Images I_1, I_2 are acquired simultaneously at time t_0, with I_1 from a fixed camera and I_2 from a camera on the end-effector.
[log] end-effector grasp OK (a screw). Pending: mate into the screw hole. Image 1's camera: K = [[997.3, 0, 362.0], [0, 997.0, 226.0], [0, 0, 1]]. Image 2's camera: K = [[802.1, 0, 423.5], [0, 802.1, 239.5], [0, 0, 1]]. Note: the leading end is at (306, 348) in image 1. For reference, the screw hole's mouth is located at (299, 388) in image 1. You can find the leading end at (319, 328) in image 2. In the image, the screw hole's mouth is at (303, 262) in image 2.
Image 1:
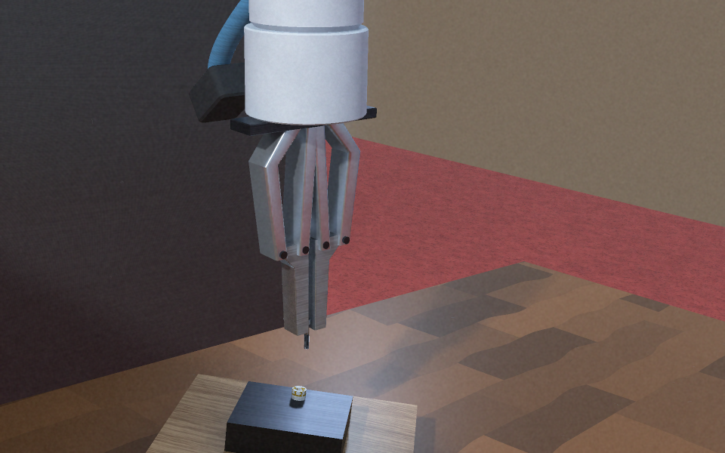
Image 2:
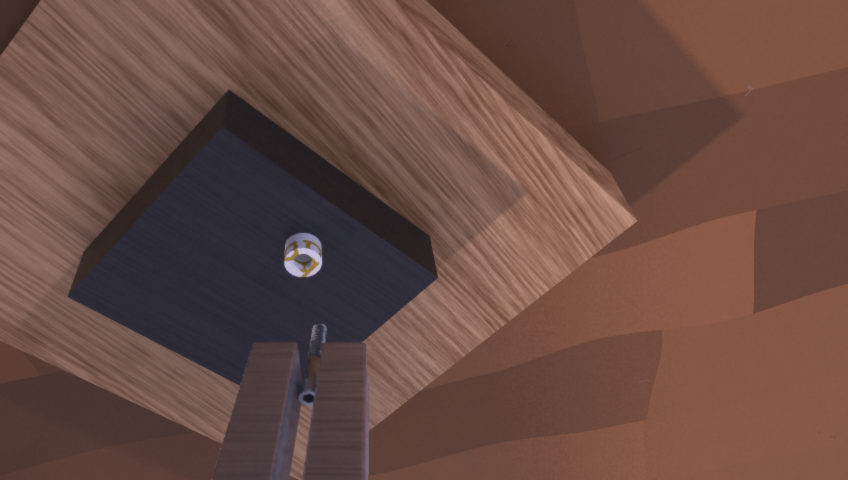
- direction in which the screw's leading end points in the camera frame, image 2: [0.00, -0.60, 0.80]
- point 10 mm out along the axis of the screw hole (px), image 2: (302, 290)

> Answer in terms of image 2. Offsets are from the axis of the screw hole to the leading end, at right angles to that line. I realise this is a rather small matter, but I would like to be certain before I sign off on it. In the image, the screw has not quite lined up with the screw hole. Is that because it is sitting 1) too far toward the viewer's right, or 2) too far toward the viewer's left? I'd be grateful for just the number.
1
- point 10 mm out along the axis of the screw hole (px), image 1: (301, 373)
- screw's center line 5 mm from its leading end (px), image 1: (306, 340)
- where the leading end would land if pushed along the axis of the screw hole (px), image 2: (318, 254)

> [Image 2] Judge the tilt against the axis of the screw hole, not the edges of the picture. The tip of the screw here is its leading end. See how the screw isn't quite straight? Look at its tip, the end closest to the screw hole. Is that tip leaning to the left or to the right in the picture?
Right
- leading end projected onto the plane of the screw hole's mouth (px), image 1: (302, 386)
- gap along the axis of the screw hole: 24.6 mm
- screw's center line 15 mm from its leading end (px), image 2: (311, 382)
